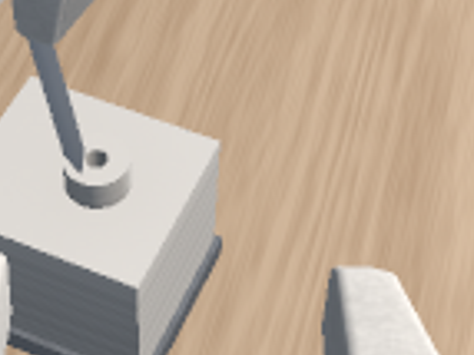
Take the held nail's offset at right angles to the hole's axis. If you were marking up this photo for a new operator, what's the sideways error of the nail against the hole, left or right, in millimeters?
Left, 2 mm
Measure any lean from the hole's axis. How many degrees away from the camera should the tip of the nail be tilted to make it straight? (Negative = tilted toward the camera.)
2.9°
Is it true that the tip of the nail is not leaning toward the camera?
No
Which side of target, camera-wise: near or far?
Near.
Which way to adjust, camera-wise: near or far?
Far.
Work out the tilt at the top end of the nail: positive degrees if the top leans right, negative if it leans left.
-8.3°
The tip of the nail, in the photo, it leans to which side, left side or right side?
right
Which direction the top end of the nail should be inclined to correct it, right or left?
It should be inclined to the right.
